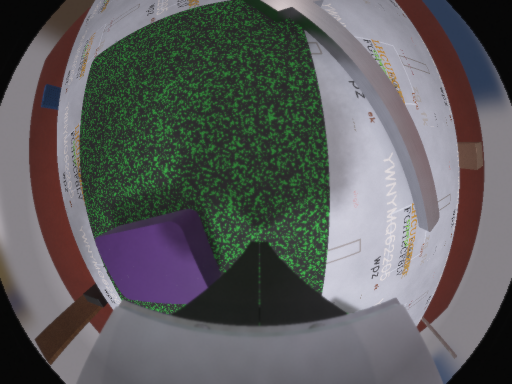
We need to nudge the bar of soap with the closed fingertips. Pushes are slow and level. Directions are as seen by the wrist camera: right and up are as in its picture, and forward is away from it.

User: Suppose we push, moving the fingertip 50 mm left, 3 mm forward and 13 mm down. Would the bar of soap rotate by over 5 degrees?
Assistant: No.

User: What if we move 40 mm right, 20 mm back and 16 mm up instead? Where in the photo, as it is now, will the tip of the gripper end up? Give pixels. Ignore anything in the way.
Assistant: (336, 221)

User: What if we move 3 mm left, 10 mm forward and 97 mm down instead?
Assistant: (254, 337)

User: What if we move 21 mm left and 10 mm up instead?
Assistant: (223, 227)

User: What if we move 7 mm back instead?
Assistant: (259, 247)
